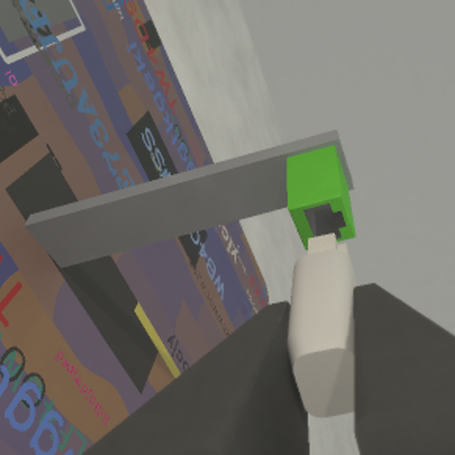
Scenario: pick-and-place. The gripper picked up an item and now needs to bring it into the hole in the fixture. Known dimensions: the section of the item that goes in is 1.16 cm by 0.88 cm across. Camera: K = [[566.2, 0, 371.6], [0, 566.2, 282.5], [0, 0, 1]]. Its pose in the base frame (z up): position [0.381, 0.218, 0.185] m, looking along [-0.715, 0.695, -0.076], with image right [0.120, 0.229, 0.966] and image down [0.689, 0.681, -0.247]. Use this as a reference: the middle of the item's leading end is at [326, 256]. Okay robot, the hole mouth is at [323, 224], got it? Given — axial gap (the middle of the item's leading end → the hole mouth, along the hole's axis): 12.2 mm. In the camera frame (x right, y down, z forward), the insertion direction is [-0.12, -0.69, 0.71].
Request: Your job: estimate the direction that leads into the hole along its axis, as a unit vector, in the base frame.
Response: [-1.00, 0.00, 0.00]

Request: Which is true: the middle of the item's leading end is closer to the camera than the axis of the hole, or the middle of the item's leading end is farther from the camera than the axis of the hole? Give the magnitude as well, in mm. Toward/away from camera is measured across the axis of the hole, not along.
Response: farther, 0.7 mm

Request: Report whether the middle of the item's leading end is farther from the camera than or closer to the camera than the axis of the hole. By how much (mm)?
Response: farther, 0.7 mm

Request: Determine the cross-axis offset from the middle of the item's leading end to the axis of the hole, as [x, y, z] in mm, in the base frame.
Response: [0.0, -0.7, 0.0]

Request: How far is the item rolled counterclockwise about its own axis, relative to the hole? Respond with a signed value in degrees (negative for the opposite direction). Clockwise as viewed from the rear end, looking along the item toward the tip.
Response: -4

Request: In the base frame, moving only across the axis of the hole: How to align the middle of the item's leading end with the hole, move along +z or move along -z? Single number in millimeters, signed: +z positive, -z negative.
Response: 0.0

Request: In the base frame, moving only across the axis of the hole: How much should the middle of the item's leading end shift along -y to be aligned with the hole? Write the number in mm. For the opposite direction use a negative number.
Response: +0.7

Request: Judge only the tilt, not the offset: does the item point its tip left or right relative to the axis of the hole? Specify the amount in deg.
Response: right, 2°

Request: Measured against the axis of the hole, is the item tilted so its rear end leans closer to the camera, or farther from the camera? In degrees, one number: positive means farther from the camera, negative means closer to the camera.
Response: -16

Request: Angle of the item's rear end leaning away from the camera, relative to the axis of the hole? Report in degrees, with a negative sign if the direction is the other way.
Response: -16

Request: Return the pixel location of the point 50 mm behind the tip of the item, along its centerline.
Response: [329, 378]

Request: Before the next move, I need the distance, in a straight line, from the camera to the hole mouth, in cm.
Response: 15.2 cm

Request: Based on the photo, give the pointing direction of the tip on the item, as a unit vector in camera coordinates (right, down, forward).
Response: [-0.08, -0.47, 0.88]

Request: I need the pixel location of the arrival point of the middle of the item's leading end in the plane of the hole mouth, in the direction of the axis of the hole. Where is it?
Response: [323, 226]
